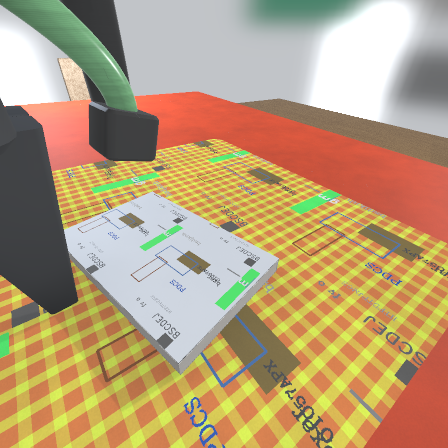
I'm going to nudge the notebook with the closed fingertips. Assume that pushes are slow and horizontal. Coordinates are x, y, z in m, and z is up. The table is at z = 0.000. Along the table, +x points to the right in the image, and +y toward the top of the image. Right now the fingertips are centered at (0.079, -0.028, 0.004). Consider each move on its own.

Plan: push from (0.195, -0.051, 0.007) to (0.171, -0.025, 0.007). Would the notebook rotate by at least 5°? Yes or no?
No

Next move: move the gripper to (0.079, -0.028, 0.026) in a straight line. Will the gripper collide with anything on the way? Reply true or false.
false

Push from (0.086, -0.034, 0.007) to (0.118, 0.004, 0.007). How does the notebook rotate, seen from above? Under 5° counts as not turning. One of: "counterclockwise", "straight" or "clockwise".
straight

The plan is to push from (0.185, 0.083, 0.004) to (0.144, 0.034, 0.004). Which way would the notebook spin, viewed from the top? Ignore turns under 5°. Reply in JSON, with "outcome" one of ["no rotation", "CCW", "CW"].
{"outcome": "no rotation"}

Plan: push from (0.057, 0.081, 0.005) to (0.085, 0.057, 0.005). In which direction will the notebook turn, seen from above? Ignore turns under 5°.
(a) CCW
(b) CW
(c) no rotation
c
